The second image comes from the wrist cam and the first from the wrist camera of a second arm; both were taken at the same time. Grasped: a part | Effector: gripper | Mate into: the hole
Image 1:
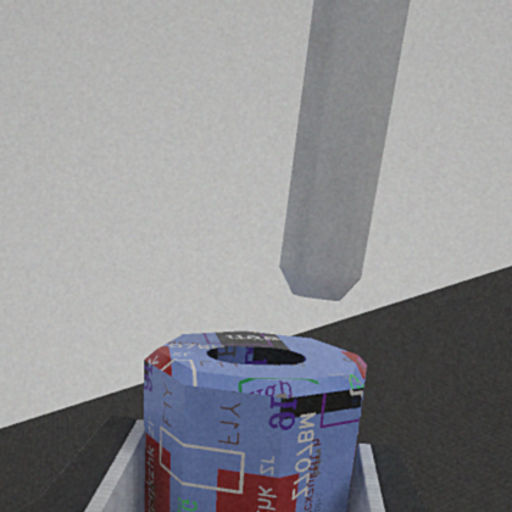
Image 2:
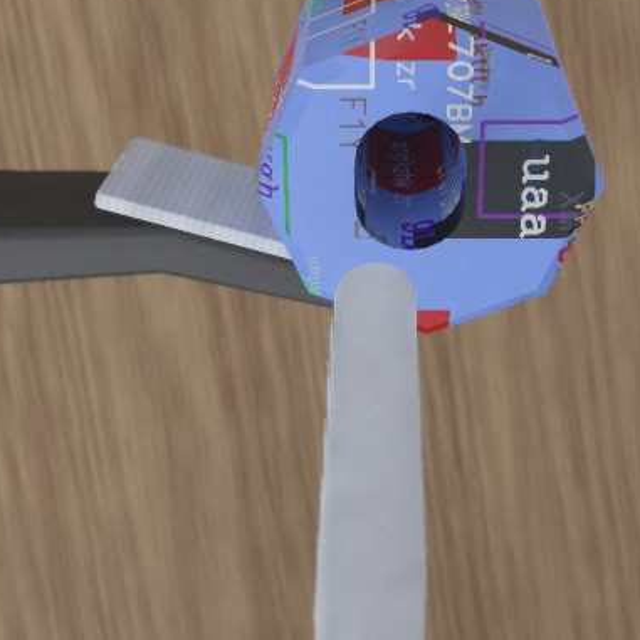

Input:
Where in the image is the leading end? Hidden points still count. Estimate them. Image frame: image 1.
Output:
(316, 296)
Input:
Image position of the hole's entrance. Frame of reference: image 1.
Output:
(256, 355)
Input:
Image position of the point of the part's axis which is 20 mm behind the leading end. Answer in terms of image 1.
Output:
(336, 164)
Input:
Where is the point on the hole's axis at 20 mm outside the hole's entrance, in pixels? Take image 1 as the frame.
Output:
(265, 234)
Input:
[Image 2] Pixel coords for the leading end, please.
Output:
(373, 295)
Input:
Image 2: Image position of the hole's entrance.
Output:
(410, 182)
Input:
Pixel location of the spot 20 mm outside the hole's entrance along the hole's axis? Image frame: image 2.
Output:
(414, 267)
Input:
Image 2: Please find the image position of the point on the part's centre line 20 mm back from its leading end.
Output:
(371, 408)
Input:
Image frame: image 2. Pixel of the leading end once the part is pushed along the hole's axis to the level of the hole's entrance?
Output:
(373, 247)
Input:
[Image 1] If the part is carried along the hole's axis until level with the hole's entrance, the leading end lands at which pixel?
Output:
(309, 362)
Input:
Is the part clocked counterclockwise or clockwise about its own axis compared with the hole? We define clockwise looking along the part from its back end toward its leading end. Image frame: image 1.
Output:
Clockwise
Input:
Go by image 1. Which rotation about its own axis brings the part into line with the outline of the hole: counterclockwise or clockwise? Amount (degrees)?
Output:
6.2 degrees counterclockwise
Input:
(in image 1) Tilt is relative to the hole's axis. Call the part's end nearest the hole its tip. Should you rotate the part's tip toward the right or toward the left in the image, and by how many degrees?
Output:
Toward the right, 3.0°
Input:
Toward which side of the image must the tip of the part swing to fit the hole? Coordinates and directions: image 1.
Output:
Right
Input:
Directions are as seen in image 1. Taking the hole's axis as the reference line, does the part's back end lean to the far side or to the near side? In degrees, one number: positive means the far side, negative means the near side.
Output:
+0.6
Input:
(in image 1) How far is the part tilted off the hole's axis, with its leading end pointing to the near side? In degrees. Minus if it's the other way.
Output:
+0.6
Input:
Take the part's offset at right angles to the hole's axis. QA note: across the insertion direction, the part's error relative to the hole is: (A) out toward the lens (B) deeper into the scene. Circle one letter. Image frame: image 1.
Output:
A
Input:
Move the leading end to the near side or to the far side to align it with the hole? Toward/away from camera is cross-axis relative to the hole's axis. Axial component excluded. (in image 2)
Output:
Near side
